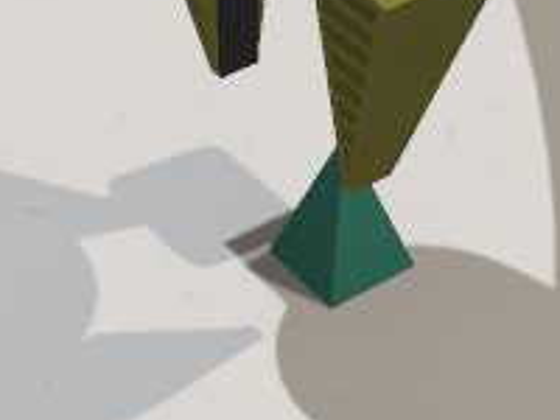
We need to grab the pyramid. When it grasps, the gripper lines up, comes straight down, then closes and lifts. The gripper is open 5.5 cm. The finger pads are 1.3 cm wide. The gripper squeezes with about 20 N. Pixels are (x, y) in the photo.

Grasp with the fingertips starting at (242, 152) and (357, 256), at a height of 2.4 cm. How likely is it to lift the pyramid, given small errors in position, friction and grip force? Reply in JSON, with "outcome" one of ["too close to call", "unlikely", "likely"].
{"outcome": "too close to call"}
